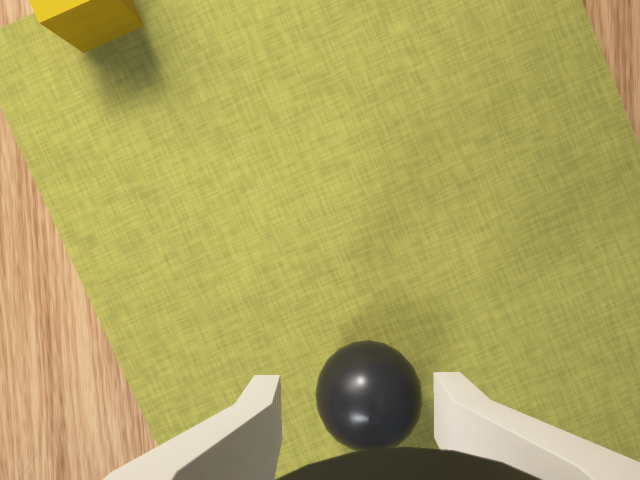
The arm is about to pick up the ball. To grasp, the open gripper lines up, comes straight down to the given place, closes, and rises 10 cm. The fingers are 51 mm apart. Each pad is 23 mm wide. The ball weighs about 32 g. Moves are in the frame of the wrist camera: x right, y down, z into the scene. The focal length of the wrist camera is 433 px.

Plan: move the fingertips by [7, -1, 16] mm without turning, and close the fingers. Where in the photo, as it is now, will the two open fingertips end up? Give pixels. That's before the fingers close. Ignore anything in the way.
[305, 388] and [442, 386]

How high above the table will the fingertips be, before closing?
55 mm

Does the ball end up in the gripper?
No
